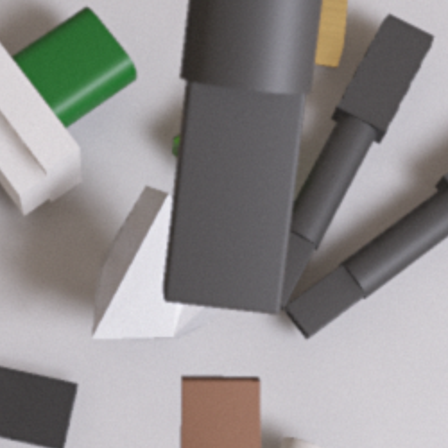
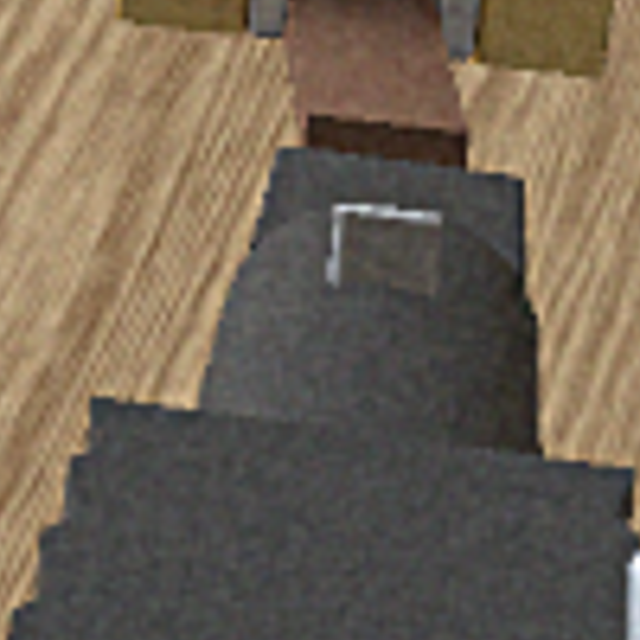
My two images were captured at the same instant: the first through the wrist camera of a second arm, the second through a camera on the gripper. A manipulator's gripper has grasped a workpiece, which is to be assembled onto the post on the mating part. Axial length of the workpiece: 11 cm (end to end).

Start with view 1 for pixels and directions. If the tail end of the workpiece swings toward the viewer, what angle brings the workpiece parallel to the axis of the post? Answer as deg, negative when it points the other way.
-5.6
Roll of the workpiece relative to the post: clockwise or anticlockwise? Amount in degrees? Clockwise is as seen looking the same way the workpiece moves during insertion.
0.9° anticlockwise
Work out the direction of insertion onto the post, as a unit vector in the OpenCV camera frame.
[-0.01, 1.00, -0.02]
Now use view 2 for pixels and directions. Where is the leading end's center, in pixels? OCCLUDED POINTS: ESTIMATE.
[394, 227]
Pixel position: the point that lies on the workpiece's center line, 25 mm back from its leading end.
[379, 341]
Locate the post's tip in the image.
[385, 147]
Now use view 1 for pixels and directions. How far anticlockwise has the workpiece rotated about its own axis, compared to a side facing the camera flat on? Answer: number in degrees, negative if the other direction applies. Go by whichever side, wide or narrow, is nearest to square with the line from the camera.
5.3
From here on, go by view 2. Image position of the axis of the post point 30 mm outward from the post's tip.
[428, 350]
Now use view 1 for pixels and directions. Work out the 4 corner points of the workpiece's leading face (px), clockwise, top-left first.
[161, 287], [273, 300], [279, 316], [162, 303]
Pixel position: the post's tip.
[220, 378]
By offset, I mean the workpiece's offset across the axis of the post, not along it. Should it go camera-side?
Yes.
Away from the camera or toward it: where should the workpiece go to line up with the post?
Toward it
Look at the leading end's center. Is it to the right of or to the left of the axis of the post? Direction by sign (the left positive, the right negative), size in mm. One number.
0
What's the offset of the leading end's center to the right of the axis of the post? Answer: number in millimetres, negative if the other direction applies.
0
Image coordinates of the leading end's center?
[219, 301]
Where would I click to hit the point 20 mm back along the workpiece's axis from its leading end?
[241, 117]
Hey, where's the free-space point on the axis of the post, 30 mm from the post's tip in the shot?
[222, 95]
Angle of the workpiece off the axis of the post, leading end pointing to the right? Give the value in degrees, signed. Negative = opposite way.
-6.2
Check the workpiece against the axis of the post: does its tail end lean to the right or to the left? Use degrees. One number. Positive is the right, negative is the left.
6.2
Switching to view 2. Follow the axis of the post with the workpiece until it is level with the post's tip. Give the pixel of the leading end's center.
[384, 178]
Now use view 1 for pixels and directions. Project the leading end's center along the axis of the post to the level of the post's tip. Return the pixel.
[218, 375]
